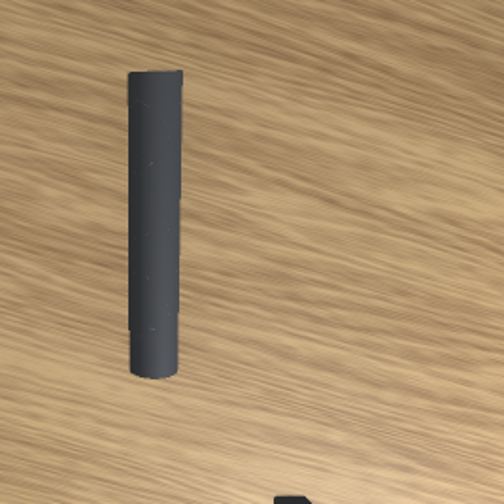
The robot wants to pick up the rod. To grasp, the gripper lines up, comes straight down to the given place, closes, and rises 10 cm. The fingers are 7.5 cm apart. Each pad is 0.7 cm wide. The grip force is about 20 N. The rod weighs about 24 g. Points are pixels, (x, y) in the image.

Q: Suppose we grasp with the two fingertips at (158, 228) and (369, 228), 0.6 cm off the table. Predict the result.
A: A finger hits the rod on the way in.
